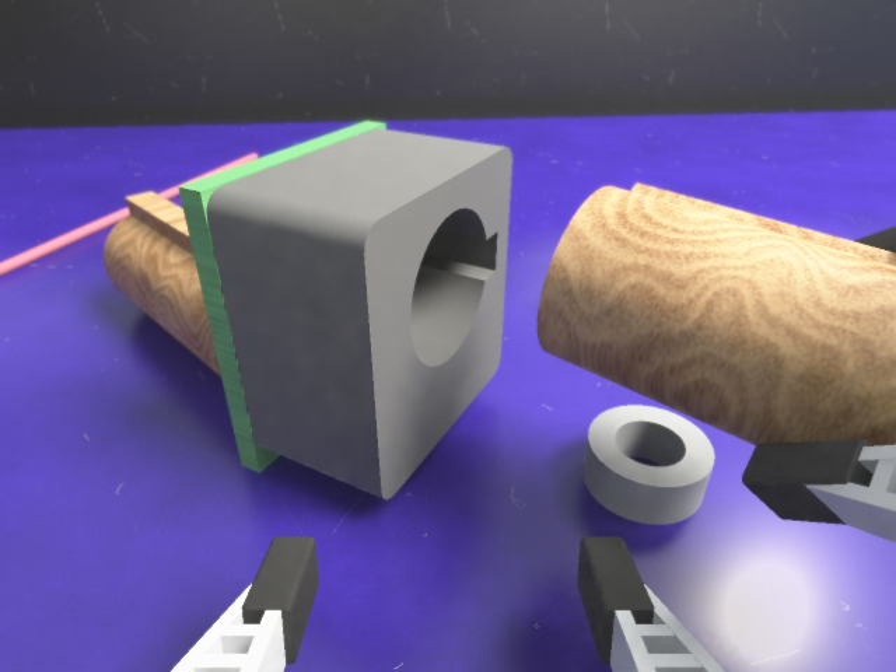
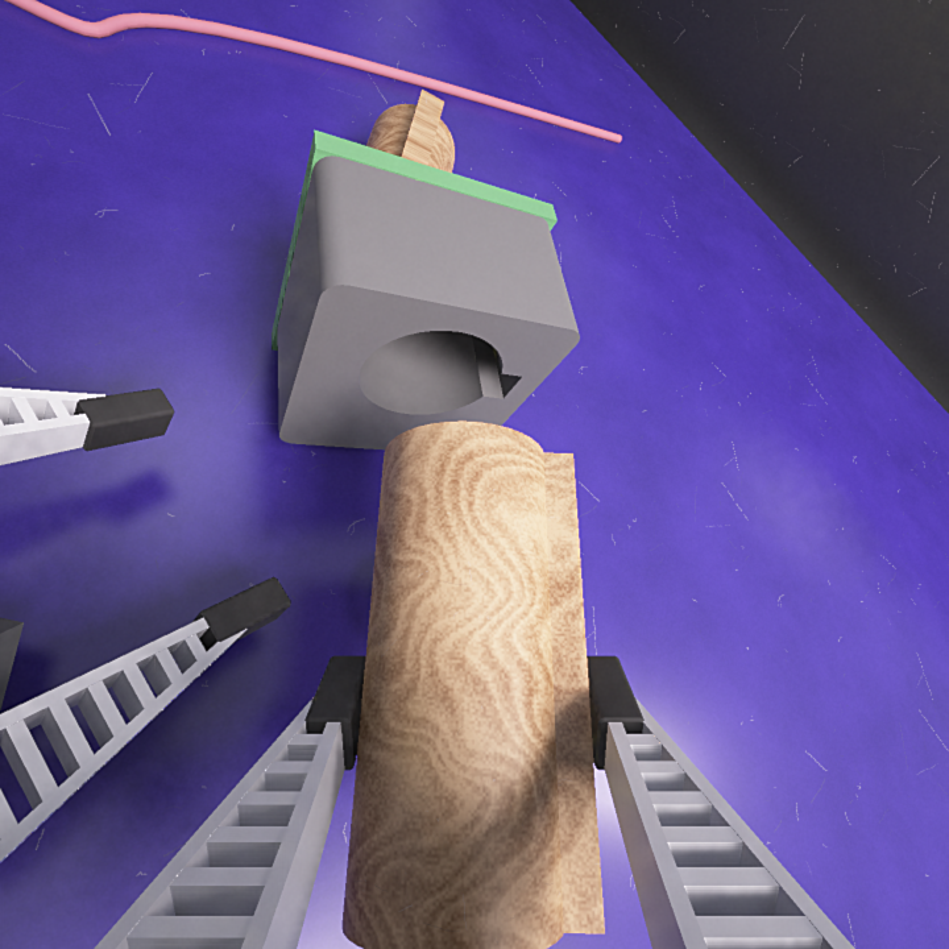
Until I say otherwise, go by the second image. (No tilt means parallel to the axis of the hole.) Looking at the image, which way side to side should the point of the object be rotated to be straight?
Left

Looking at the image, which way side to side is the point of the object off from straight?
Right

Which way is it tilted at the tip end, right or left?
right

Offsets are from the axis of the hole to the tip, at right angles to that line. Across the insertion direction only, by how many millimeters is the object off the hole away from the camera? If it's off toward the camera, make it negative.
-12.4 mm

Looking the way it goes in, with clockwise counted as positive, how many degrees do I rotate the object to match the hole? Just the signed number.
+24.9

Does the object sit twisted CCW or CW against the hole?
It sits twisted 24.9° CCW.

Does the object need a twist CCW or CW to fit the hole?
It needs a 24.9° twist CW.

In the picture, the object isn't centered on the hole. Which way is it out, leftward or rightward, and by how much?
Rightward, 5.5 mm
